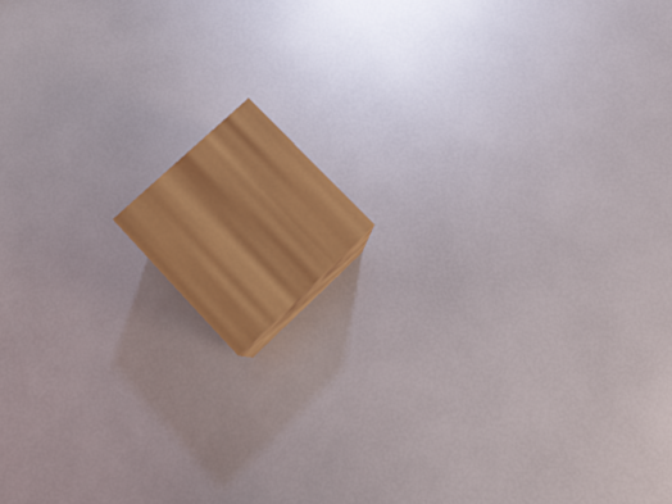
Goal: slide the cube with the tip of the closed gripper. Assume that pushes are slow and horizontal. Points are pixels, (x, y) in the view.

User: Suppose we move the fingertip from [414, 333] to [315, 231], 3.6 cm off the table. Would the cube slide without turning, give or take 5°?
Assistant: No.
